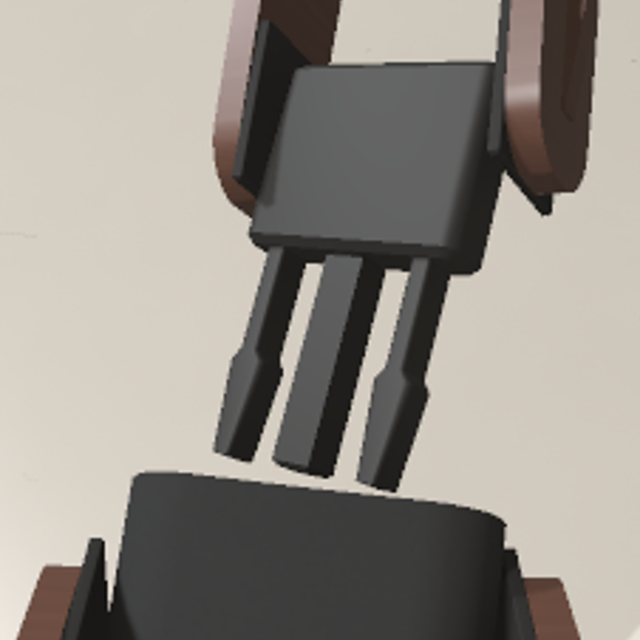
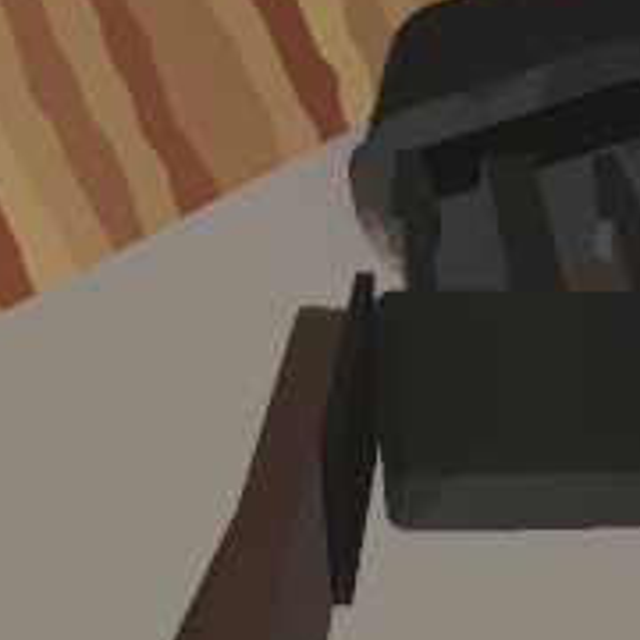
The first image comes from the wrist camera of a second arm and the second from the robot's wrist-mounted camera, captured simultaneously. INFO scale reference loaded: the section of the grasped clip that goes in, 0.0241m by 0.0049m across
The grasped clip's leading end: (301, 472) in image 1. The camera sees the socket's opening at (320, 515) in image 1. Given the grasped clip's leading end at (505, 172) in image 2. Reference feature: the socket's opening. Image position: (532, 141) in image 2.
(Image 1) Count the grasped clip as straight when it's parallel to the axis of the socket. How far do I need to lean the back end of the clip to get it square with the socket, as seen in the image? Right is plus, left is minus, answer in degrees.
-7°
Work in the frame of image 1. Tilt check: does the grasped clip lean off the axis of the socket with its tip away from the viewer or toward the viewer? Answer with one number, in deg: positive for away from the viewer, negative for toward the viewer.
7
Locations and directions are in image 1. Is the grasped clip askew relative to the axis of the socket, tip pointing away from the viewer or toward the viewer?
away
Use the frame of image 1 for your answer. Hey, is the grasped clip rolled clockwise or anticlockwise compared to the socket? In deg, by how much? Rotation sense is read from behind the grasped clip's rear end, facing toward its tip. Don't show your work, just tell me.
27 deg clockwise
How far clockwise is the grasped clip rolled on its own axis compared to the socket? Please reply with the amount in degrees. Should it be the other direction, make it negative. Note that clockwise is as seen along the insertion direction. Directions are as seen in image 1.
27
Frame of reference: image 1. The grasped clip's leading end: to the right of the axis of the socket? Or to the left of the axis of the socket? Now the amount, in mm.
2.6 mm left
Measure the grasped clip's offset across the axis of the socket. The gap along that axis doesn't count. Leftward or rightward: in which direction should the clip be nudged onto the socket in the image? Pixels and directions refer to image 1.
Rightward
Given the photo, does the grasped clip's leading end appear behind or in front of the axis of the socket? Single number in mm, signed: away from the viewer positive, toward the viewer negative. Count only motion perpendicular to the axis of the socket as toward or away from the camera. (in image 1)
0.3
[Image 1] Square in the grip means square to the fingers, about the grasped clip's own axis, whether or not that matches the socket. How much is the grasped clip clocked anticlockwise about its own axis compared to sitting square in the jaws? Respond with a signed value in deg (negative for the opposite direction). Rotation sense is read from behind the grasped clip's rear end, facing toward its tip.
-5
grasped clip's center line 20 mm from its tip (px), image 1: (348, 293)
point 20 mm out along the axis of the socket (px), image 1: (345, 335)
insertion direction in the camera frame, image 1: [-0.13, 0.92, -0.36]
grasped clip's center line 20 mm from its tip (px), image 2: (531, 294)
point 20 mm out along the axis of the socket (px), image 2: (524, 250)
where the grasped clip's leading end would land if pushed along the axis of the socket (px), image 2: (507, 150)
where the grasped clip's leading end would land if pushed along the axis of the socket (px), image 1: (295, 512)
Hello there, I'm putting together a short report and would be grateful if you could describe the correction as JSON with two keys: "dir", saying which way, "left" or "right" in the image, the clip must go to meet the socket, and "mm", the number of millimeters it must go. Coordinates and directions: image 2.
{"dir": "right", "mm": 2.4}
